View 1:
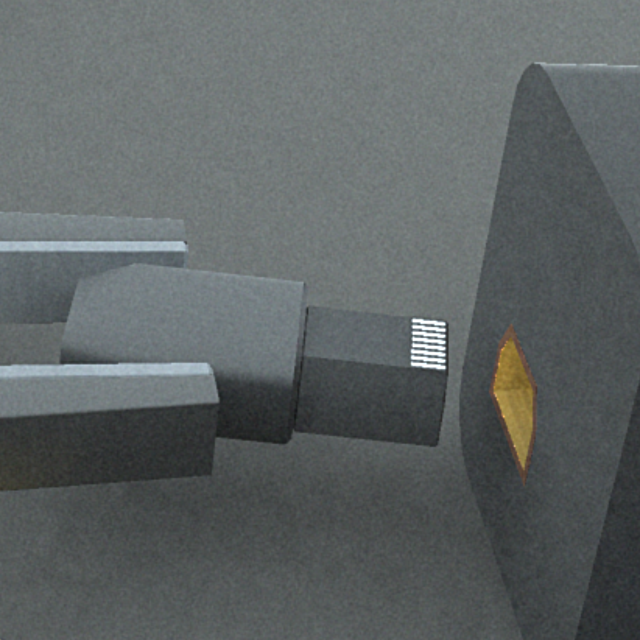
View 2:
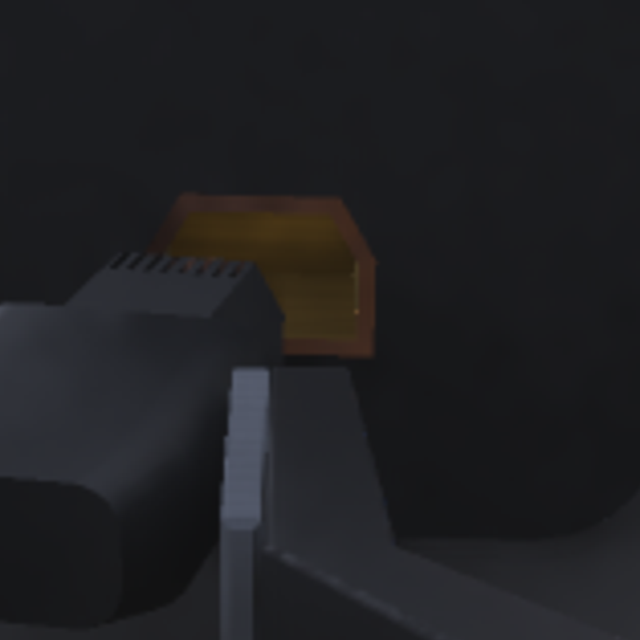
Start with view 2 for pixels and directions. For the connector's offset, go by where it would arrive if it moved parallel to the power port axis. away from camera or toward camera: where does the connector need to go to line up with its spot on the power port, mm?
toward camera, 1.4 mm
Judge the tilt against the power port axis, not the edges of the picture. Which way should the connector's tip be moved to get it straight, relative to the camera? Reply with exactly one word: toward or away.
away
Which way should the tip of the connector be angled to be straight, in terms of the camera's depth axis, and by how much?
Away from the camera, 2°
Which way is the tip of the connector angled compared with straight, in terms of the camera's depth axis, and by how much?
Toward the camera, 2°
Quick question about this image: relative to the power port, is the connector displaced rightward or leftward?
It's displaced leftward.
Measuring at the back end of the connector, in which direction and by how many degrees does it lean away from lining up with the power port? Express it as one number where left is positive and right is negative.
+12°
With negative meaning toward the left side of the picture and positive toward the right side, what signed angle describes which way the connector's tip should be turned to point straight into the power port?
-12°
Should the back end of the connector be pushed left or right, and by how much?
Right, 12°
